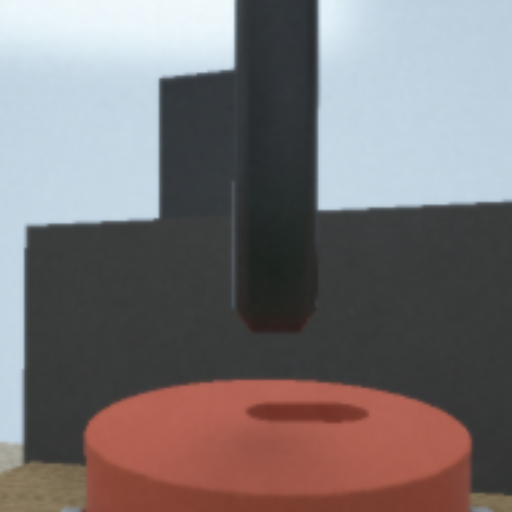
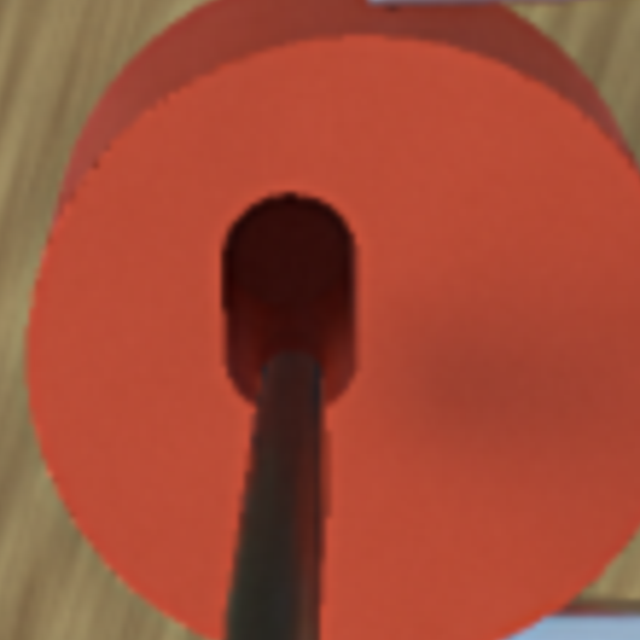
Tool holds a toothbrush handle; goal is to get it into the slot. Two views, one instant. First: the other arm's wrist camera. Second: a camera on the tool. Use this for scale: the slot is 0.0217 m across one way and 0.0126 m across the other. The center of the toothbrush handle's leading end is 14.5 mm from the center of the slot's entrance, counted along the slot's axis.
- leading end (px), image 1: [275, 331]
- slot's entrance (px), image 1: [306, 412]
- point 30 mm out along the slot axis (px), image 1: [307, 243]
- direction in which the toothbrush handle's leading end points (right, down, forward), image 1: [0.00, 1.00, 0.03]
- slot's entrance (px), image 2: [290, 306]
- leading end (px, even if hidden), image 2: [296, 416]
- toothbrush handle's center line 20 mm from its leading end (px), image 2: [287, 497]
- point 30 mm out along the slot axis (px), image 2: [294, 414]
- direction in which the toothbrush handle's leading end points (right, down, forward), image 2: [0.02, -0.33, 0.94]
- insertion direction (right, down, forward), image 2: [-0.03, -0.33, 0.94]
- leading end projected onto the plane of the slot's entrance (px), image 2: [294, 364]
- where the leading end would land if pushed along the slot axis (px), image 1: [274, 412]

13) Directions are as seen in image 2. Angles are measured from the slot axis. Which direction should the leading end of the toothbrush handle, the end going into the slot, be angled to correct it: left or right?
left

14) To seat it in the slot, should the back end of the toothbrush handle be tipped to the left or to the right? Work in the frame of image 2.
right

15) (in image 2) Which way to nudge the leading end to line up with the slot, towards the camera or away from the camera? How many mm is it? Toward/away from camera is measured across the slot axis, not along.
towards, 6 mm

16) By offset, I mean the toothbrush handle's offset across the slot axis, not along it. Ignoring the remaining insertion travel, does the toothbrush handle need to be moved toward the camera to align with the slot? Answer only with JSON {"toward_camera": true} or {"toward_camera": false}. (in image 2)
{"toward_camera": true}

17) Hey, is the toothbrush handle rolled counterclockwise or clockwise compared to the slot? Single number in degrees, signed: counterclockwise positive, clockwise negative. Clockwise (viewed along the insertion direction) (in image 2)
2
